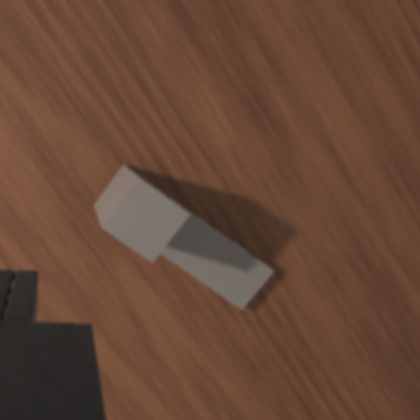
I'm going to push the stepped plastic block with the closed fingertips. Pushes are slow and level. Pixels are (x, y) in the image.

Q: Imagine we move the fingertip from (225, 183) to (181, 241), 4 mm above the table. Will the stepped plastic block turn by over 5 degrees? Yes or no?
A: Yes
